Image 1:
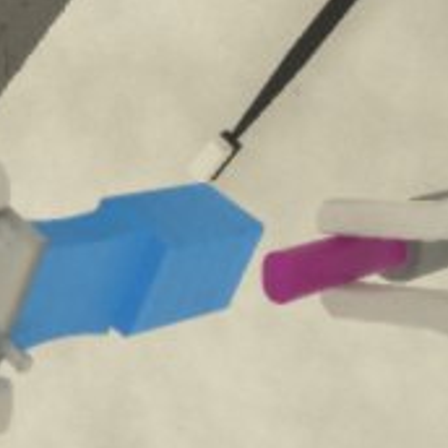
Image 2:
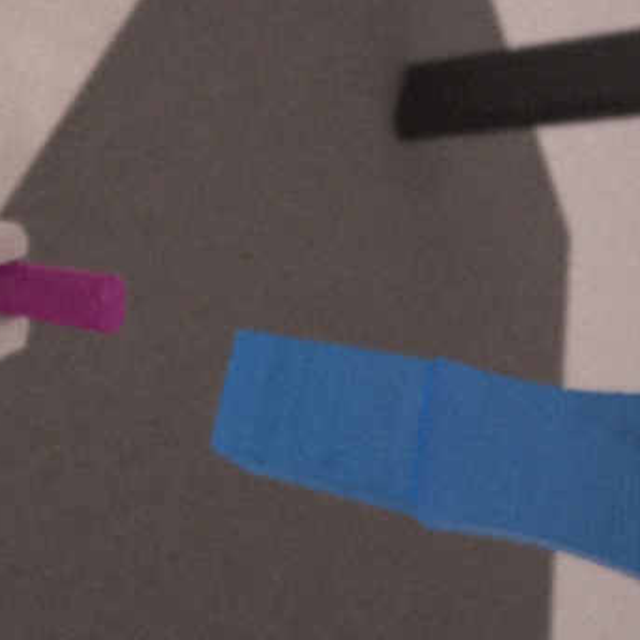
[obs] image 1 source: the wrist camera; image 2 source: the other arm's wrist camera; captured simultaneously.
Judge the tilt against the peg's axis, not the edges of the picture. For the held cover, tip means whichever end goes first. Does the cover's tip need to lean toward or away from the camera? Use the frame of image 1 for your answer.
It needs to lean away from the camera.

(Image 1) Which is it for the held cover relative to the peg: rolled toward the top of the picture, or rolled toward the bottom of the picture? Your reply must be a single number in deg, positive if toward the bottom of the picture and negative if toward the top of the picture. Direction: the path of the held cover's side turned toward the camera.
+28

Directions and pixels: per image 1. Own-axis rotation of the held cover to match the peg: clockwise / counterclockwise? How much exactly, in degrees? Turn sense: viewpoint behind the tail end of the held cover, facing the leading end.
28 degrees counterclockwise

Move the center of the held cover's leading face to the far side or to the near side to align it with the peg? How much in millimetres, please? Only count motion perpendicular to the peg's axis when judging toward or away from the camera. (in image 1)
5 mm to the far side

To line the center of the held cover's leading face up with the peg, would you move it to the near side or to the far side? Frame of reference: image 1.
far side

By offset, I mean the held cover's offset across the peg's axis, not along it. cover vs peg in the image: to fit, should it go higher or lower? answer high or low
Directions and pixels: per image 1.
low
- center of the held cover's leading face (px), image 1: [215, 244]
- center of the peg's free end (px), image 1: [276, 278]
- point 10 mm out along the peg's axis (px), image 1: [235, 290]
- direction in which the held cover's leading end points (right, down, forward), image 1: [0.71, -0.01, 0.71]
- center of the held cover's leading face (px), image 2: [242, 400]
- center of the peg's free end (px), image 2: [116, 305]
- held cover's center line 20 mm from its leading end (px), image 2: [444, 443]
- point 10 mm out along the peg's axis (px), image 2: [187, 316]
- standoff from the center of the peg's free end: 18 mm
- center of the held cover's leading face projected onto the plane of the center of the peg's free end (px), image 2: [102, 368]
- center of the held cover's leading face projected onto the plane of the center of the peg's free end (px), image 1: [293, 226]

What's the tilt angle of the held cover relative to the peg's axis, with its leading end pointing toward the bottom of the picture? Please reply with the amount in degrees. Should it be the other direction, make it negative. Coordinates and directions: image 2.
0
